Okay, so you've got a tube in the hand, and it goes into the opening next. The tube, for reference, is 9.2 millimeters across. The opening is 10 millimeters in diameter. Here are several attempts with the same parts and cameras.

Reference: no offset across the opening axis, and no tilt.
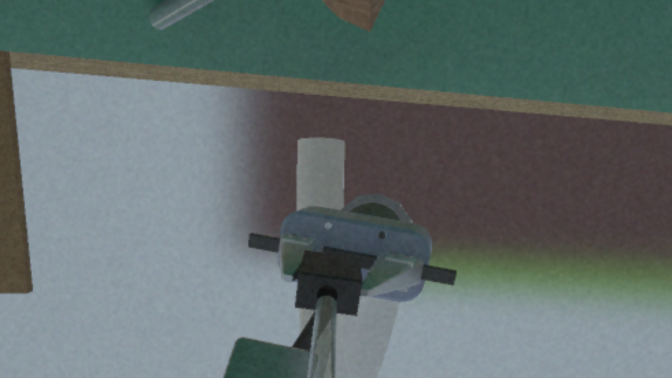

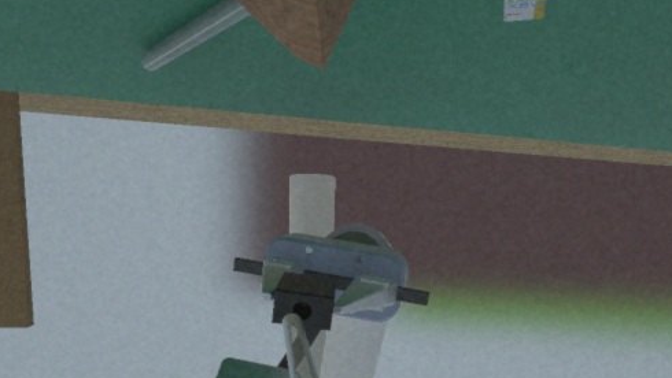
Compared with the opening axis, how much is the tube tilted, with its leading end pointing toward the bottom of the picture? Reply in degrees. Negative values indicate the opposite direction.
+1
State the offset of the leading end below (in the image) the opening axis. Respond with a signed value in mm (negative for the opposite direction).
-3
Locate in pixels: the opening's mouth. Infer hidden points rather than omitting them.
x=302, y=311
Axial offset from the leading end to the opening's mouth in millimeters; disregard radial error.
Hard to tell from nearly end-on: probably 17 to 48 mm. A side view would settle it.

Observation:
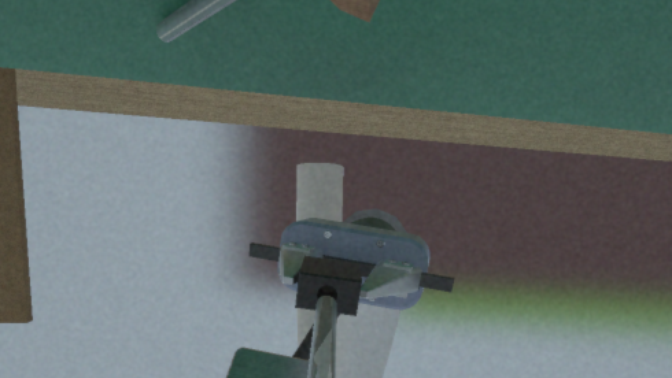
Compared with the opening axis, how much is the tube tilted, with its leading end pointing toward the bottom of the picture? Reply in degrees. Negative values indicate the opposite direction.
-3
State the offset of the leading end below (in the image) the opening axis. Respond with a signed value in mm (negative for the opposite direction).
0
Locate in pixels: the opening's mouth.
x=327, y=295
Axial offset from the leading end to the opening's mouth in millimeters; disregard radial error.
Hard to tell from nearly end-on: probably 5 to 35 mm. A side view would settle it.

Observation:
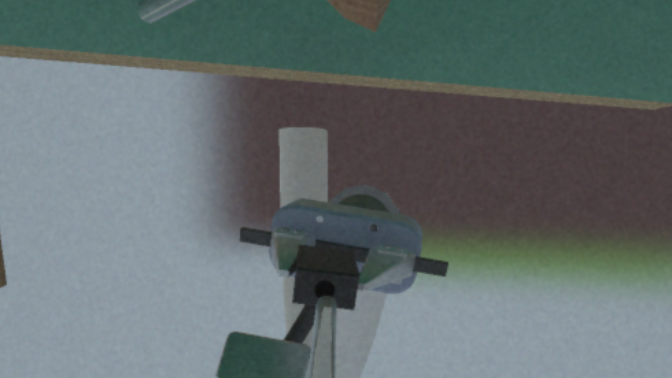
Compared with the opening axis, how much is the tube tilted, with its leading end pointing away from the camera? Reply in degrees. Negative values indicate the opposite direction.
+1
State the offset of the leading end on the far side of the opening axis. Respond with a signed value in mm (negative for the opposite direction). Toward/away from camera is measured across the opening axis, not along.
+1
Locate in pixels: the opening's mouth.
x=324, y=290
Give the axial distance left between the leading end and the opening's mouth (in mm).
19

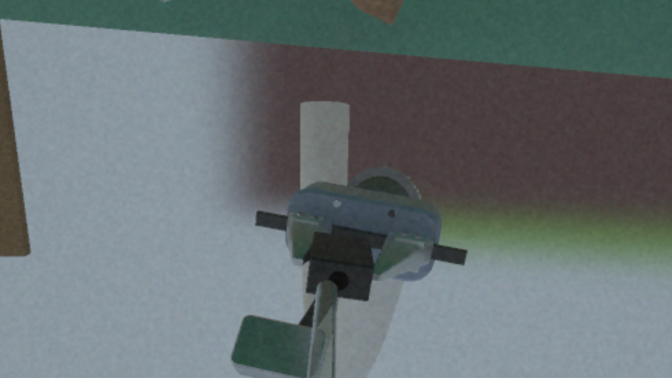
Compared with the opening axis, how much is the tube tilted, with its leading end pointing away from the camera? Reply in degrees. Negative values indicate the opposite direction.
0
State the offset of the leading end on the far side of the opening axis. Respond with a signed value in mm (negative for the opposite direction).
-1
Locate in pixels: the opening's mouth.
x=338, y=280
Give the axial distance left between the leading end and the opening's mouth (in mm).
18
